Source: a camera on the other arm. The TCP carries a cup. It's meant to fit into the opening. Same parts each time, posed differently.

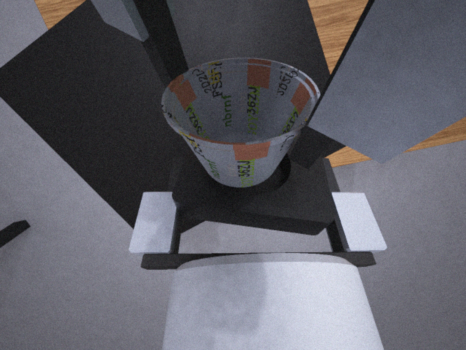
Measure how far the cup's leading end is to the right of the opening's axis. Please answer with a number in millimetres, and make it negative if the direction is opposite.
-5

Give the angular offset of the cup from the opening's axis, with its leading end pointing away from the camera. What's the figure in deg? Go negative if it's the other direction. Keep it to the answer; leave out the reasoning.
1

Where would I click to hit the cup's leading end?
(240, 156)

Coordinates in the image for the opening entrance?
(249, 159)

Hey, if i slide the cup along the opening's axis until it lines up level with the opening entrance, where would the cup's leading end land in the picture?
(239, 164)

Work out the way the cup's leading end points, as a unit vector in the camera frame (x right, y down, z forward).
[0.04, 0.60, 0.80]

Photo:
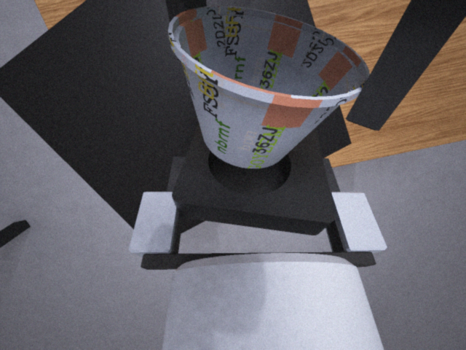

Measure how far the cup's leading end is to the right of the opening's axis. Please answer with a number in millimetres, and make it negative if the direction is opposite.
-4

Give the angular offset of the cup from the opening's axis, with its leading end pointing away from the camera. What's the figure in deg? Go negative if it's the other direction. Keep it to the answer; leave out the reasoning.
1

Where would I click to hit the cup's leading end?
(246, 134)

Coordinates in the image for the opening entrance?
(249, 159)

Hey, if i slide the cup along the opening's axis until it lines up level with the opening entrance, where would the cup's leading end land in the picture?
(241, 168)

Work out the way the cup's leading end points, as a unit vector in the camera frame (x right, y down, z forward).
[-0.15, 0.58, 0.80]

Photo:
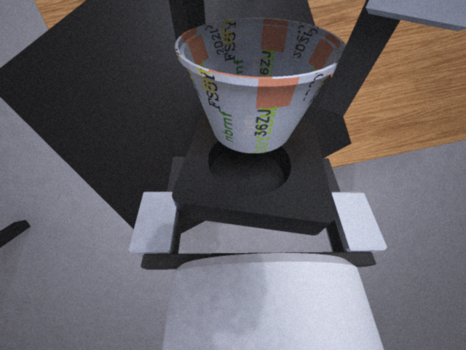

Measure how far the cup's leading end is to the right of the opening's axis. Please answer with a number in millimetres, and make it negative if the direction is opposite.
-2

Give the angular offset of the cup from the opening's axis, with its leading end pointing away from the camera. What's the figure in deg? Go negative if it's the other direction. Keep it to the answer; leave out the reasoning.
0

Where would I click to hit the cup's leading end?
(251, 125)

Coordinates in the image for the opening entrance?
(249, 159)

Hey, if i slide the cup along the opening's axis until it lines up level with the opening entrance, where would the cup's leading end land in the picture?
(247, 153)

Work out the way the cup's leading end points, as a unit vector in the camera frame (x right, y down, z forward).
[0.01, 0.62, 0.78]

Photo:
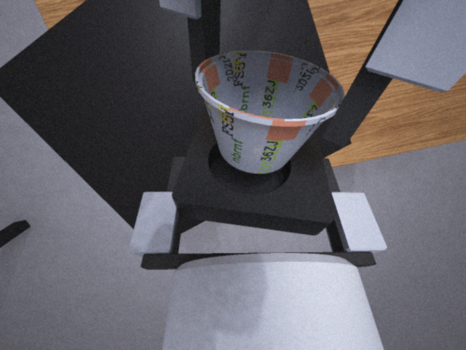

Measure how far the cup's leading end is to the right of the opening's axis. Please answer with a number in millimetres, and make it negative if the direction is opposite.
1

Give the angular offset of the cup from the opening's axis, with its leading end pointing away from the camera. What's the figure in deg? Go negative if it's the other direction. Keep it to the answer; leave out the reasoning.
-2

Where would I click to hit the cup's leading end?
(254, 146)

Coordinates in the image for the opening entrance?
(249, 159)

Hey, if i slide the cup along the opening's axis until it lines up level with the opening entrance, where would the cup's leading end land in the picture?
(252, 156)

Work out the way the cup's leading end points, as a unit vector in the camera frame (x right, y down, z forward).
[-0.08, 0.63, 0.77]

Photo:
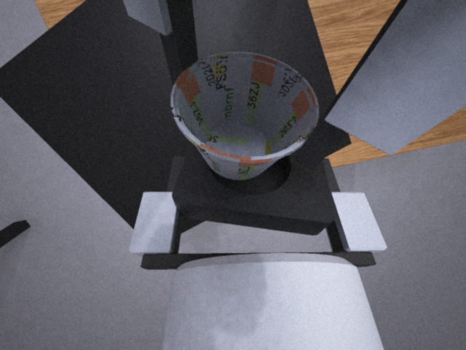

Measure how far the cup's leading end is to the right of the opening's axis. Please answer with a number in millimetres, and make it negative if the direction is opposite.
-7

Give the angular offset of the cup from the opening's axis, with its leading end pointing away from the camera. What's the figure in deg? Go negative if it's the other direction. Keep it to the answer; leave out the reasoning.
11

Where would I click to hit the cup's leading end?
(237, 149)

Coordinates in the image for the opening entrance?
(249, 159)

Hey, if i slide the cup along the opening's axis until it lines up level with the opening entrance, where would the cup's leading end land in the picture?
(237, 153)

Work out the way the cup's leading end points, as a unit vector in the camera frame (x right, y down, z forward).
[-0.06, 0.44, 0.89]

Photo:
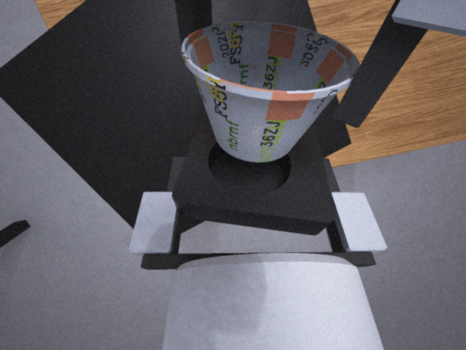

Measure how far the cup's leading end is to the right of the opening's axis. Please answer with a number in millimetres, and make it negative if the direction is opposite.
0

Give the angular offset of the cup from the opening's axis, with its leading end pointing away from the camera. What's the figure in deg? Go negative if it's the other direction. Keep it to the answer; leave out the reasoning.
0

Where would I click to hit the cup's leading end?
(254, 132)

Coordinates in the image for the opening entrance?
(249, 159)

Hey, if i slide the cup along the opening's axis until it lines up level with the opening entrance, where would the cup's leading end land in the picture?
(249, 159)

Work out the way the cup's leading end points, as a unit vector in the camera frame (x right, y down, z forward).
[-0.05, 0.61, 0.79]

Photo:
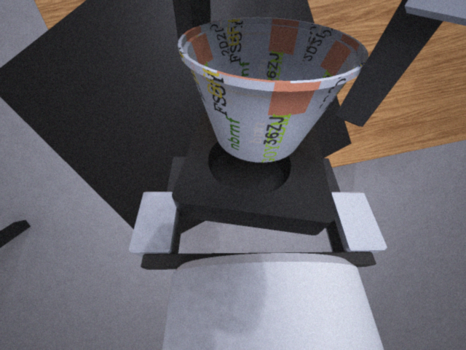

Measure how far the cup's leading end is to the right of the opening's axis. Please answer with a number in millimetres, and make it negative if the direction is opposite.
1

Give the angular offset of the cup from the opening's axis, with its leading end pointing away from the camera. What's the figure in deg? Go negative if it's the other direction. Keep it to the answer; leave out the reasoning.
-1

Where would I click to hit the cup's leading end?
(257, 132)

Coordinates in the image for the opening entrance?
(249, 159)

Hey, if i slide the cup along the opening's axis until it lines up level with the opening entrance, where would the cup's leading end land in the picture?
(251, 163)

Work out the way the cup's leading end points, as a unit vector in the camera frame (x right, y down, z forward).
[-0.01, 0.63, 0.78]
